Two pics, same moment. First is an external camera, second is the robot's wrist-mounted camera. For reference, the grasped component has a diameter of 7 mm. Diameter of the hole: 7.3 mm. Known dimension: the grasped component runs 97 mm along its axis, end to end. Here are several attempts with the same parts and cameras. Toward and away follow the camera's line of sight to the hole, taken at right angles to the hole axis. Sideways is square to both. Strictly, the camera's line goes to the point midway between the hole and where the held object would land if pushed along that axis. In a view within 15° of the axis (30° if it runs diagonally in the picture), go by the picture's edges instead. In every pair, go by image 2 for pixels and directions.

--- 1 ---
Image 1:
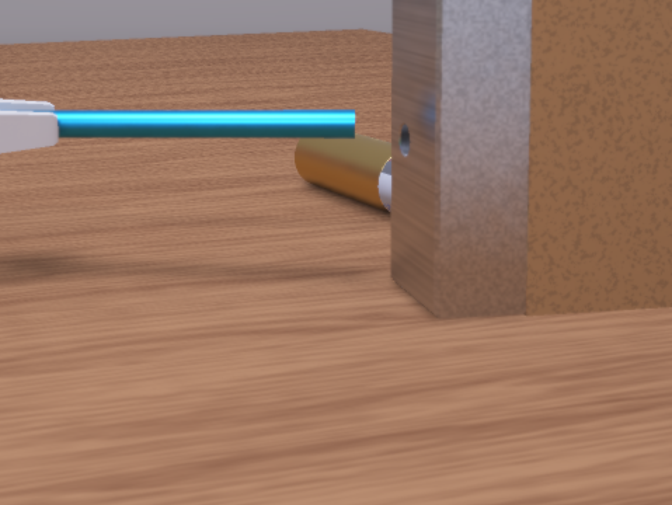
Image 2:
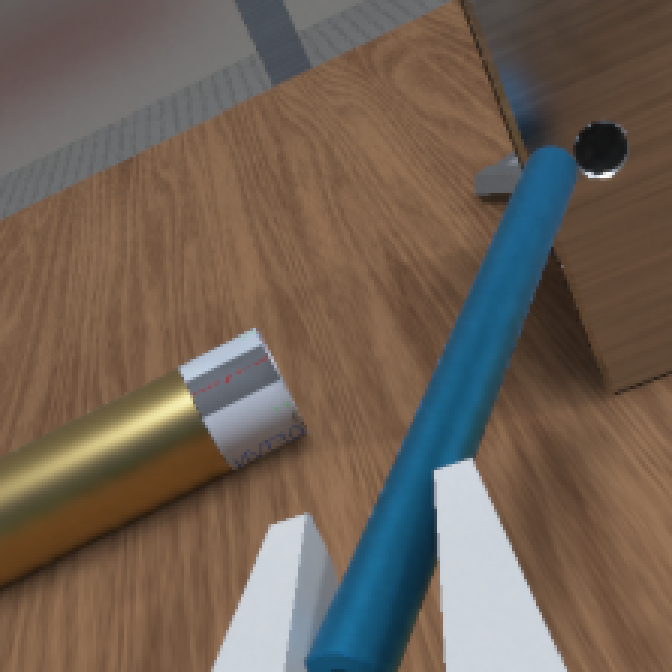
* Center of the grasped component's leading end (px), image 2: (551, 171)

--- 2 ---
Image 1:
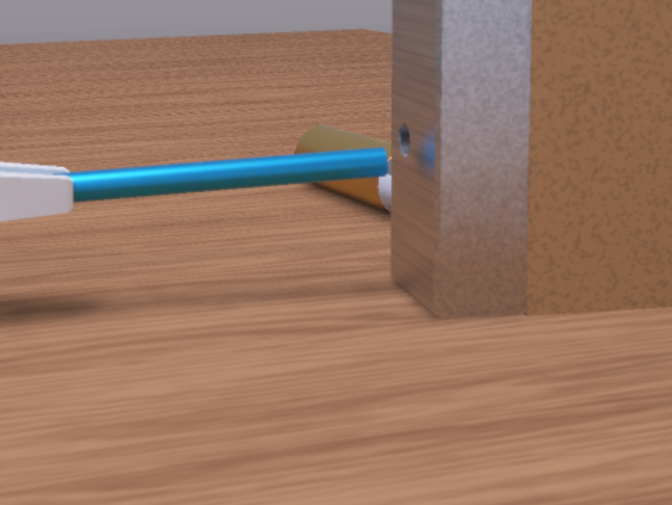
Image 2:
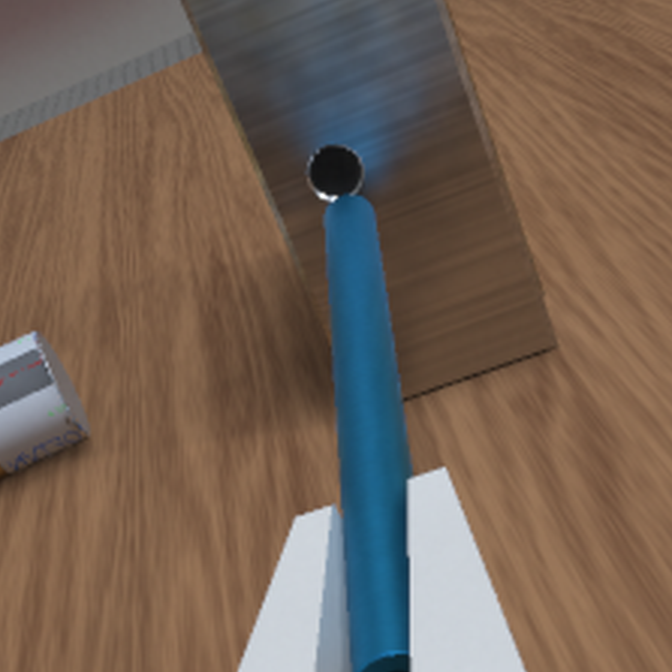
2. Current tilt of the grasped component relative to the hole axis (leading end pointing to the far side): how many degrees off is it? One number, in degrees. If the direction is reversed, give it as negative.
-1
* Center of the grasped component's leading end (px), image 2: (349, 218)

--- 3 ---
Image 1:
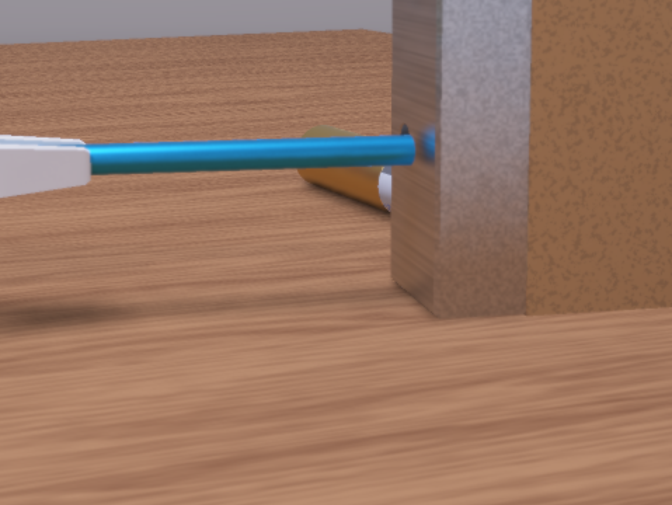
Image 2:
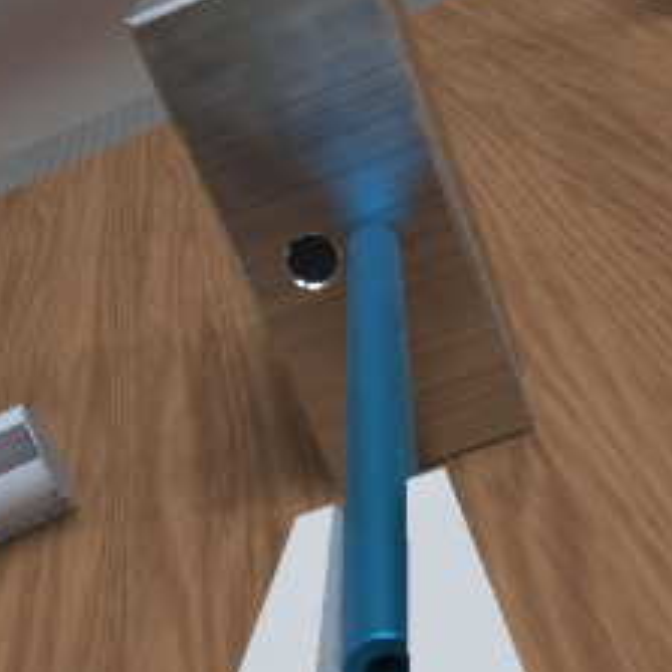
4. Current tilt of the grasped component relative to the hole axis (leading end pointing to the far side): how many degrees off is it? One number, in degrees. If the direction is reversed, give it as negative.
1
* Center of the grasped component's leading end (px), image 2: (373, 249)

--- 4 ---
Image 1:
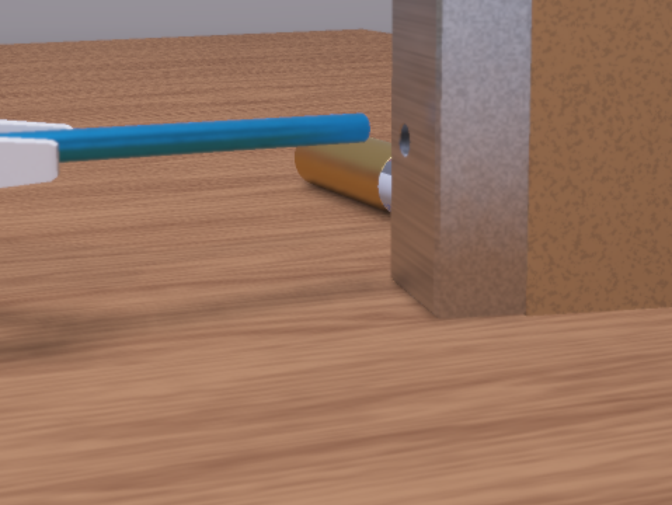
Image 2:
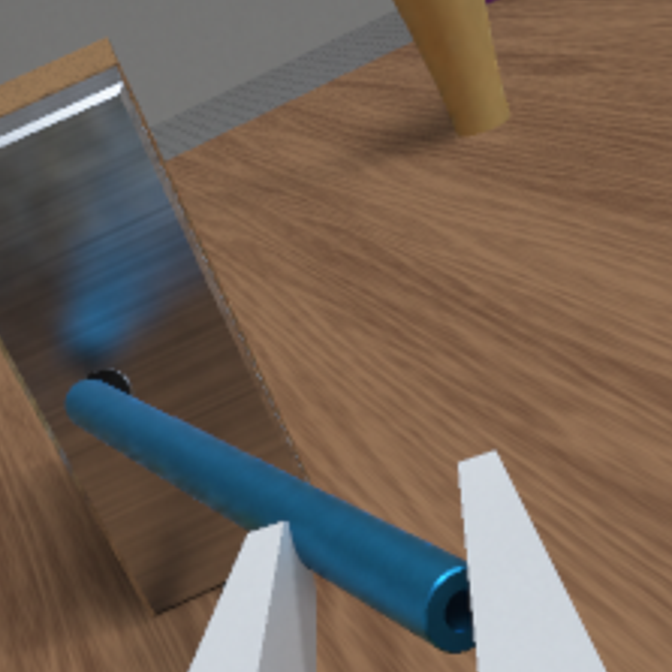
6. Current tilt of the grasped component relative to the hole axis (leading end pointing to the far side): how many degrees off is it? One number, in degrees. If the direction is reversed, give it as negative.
9
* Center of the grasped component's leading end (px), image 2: (89, 404)

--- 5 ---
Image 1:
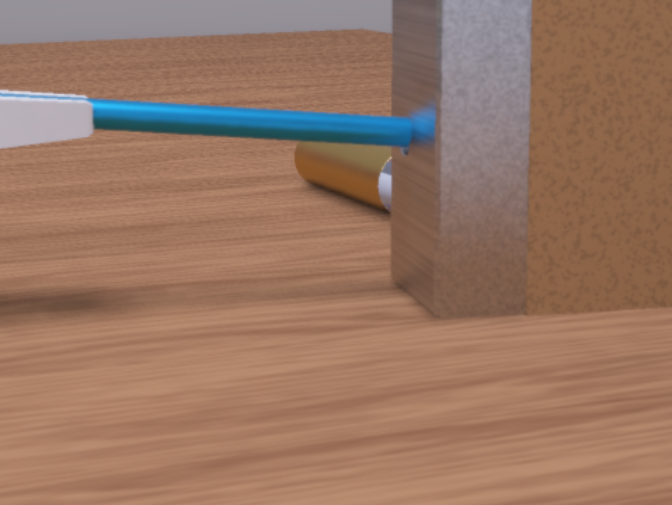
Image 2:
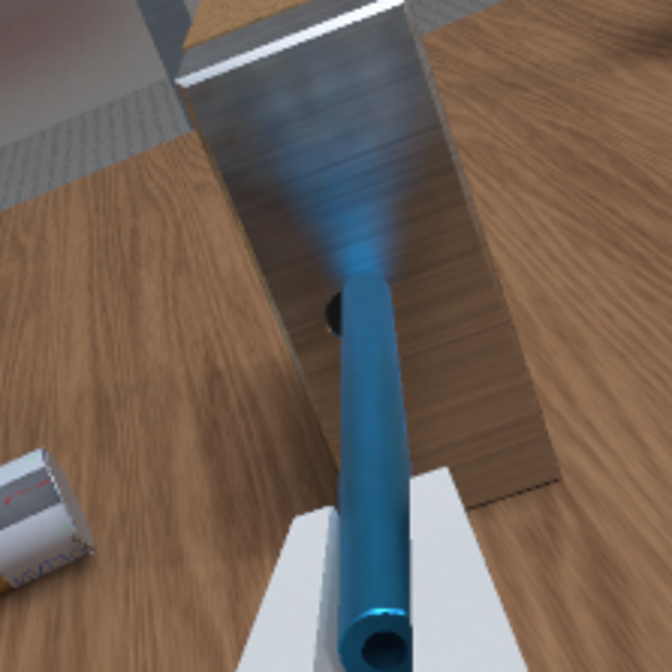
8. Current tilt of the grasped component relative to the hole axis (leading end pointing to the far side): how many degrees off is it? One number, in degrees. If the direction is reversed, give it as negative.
5
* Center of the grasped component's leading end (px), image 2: (366, 296)
